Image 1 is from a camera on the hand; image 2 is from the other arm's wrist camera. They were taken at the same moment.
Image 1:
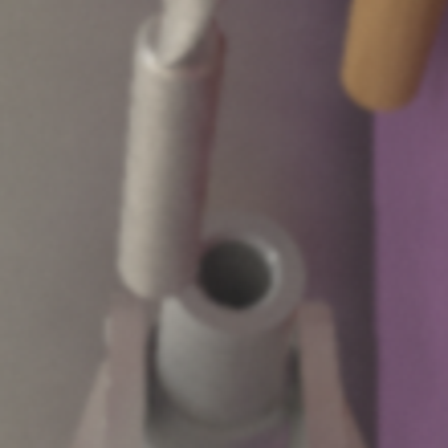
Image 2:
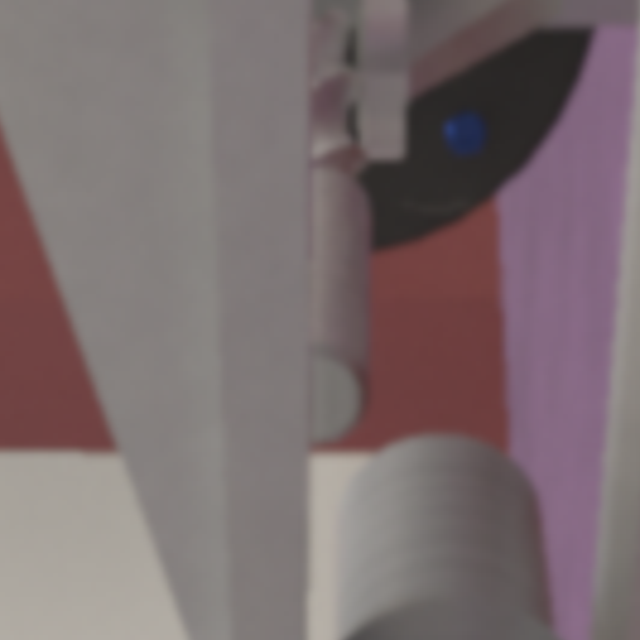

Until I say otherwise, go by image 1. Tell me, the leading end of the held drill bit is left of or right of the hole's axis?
Left
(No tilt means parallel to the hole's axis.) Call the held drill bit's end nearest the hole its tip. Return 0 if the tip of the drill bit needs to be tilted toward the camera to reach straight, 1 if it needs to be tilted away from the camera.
1
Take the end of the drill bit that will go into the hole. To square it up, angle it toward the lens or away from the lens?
Away from the lens
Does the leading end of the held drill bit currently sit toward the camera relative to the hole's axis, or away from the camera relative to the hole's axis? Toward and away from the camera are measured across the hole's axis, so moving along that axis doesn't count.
Toward
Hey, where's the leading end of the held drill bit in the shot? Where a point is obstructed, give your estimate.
(157, 269)
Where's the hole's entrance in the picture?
(236, 270)
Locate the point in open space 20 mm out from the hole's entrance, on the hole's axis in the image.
(255, 159)
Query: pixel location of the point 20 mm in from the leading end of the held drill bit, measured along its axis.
(171, 137)
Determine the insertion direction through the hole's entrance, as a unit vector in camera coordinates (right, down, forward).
[-0.02, 0.68, 0.73]
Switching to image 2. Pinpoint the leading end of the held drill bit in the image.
(315, 398)
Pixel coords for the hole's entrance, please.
(438, 527)
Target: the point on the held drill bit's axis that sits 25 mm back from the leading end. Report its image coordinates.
(321, 251)
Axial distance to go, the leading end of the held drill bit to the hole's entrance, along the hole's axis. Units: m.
0.0079 m
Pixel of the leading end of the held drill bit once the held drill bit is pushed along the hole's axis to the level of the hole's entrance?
(314, 462)
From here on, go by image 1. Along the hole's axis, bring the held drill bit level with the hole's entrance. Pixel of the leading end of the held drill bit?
(153, 310)
